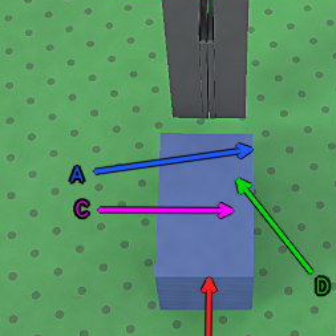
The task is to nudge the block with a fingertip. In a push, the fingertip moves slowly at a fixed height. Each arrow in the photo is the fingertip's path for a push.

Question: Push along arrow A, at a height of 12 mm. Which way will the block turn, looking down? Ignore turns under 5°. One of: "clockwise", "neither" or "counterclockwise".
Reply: clockwise
